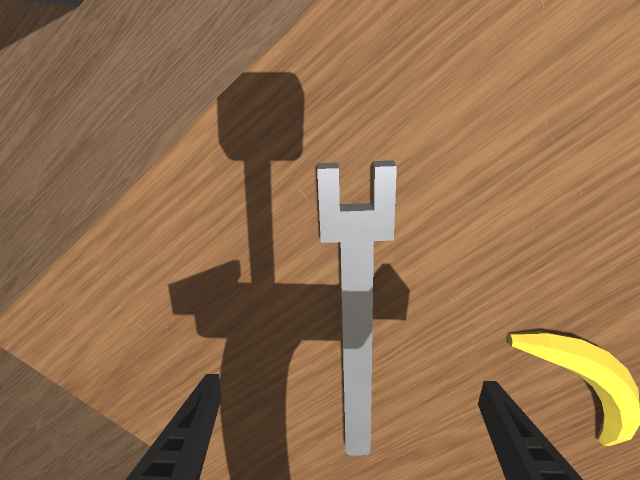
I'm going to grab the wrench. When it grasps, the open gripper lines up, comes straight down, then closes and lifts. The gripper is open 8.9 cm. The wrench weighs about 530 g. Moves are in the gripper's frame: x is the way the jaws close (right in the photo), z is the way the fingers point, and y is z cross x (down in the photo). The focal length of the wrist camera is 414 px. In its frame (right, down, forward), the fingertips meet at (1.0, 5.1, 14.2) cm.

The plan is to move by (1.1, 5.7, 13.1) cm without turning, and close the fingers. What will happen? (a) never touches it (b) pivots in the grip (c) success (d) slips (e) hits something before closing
c

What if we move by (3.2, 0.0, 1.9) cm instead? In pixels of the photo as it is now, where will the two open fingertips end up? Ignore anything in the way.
(316, 350) and (549, 356)

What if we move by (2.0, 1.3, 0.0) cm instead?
(278, 414) and (529, 420)

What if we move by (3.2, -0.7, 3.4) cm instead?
(315, 312) and (534, 317)

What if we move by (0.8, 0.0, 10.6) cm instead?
(277, 245) and (433, 249)
